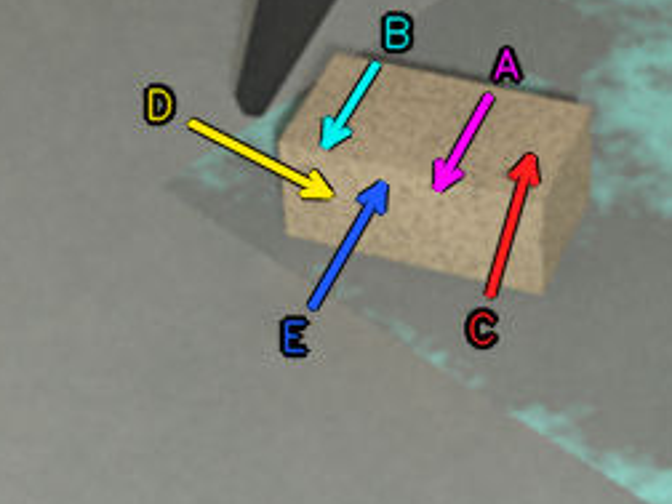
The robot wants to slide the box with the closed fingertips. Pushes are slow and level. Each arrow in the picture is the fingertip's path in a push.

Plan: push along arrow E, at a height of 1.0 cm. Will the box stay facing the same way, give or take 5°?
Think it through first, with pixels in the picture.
The push goes from (312, 305) to (381, 186).
In the picture, it goes mostly up.
The center of mass is at (437, 171). Projected to the push's height, it's at (438, 193).
The push's line passes left of the center of mass.
Pushing up, left of the center of mass, turns it clockwise.
Answer: No.
